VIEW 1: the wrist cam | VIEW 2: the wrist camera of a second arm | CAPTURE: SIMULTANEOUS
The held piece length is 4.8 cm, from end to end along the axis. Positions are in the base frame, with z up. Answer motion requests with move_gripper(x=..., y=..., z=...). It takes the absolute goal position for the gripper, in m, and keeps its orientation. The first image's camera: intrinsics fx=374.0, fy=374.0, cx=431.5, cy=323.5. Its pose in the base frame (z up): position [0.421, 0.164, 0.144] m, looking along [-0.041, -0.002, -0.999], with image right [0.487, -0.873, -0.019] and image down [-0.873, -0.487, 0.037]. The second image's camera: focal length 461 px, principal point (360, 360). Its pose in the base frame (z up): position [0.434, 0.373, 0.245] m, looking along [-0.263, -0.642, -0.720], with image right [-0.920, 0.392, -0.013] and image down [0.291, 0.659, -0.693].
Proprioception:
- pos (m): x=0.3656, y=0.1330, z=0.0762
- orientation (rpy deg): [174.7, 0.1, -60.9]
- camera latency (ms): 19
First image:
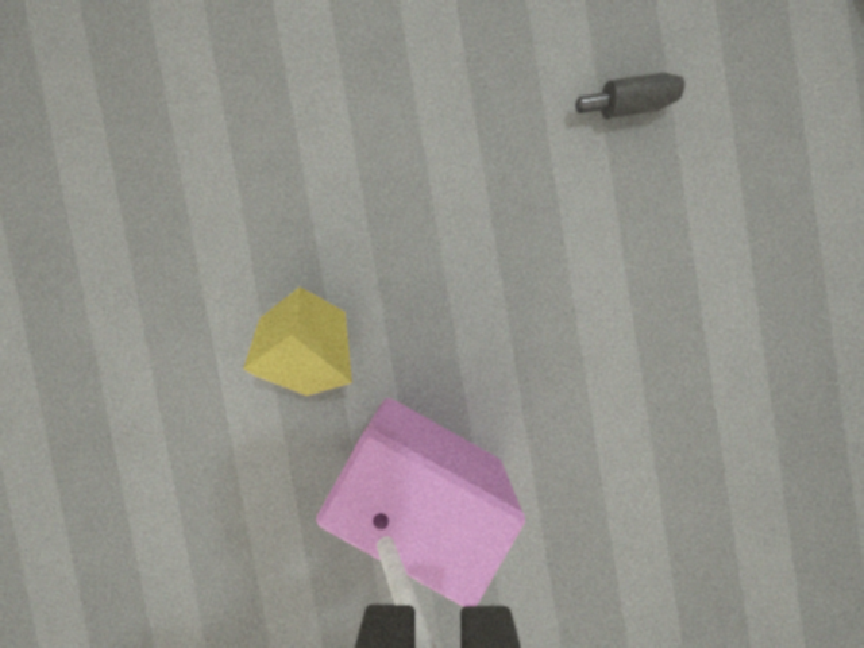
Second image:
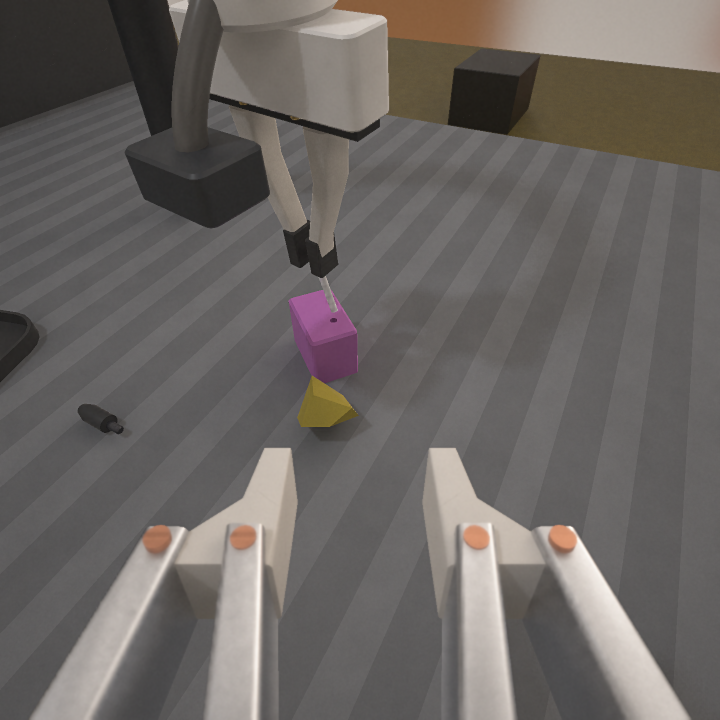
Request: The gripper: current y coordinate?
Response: 0.1330
